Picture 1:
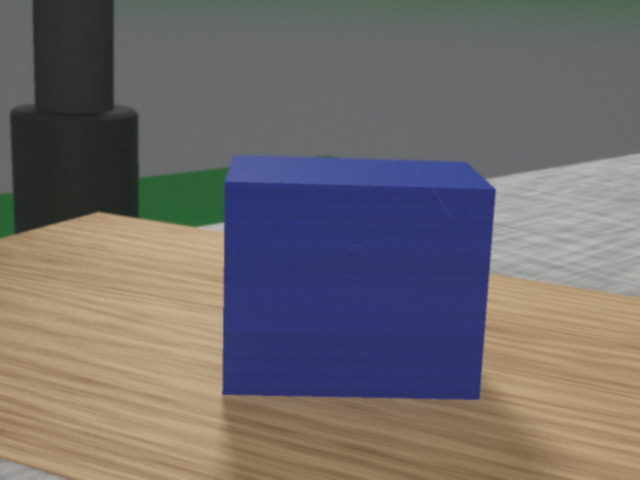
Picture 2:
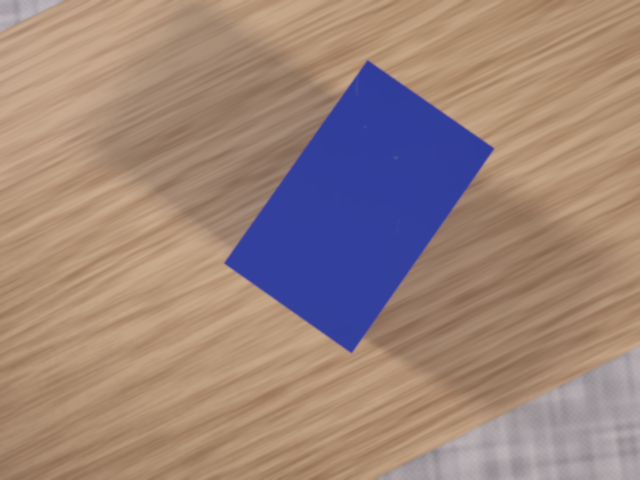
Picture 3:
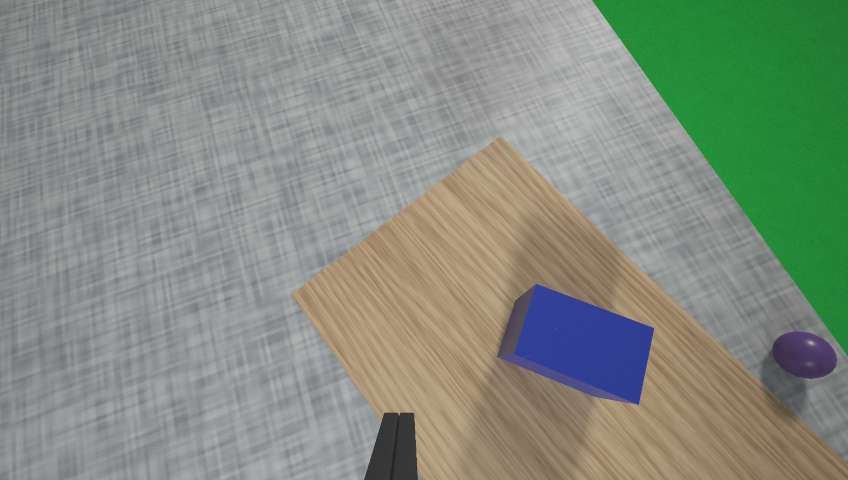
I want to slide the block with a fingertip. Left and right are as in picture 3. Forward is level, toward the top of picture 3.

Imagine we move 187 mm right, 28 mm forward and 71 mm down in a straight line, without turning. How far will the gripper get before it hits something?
All the way
